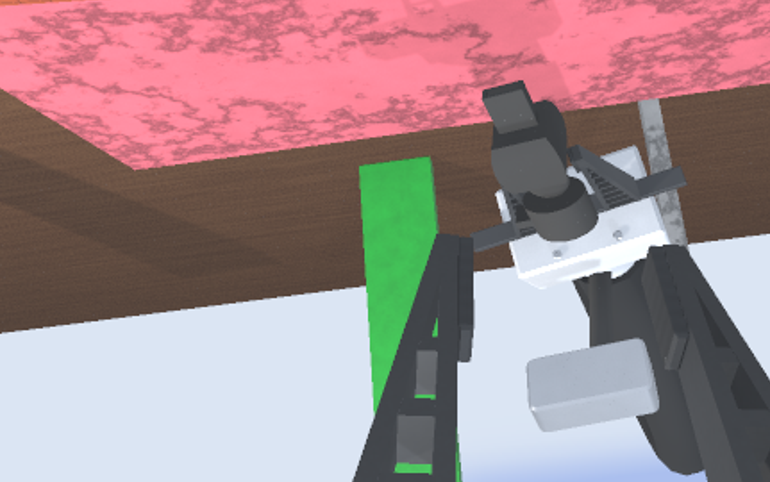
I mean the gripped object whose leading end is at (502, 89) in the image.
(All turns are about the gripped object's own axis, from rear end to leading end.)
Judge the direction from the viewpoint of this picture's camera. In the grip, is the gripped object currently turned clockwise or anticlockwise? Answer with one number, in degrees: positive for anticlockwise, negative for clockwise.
-9

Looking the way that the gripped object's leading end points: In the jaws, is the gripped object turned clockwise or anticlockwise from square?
anticlockwise

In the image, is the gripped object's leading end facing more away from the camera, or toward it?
toward
